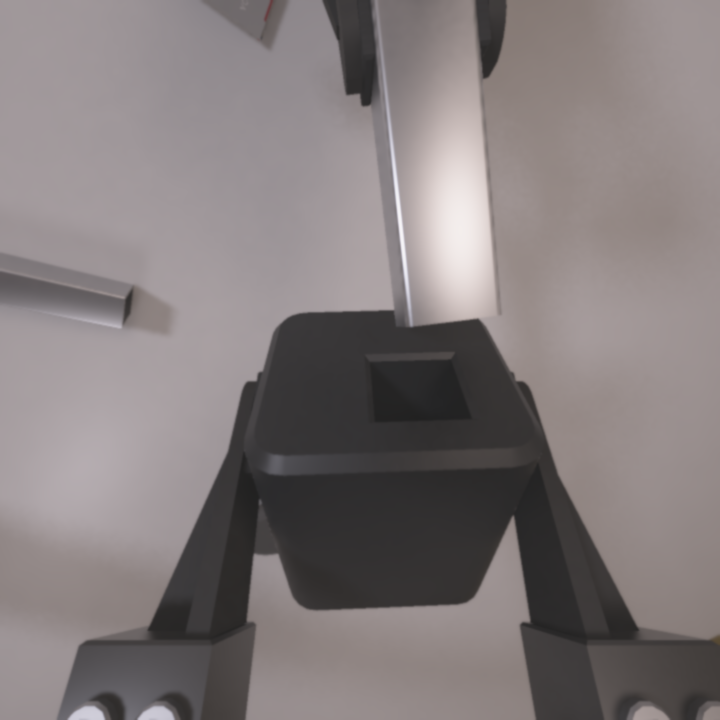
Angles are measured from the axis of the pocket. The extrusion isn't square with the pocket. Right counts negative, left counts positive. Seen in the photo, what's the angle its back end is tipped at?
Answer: 13°

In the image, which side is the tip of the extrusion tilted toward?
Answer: Right

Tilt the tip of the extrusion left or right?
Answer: Left

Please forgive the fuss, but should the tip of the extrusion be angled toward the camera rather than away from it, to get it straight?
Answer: No

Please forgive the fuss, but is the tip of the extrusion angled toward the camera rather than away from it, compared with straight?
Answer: Yes

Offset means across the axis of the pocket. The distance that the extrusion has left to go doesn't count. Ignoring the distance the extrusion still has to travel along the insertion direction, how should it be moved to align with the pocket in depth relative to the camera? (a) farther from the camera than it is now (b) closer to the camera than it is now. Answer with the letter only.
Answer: b

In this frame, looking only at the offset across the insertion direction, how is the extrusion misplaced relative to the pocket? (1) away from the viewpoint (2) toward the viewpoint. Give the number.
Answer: 1

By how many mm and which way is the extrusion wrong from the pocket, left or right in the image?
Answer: 3 mm right
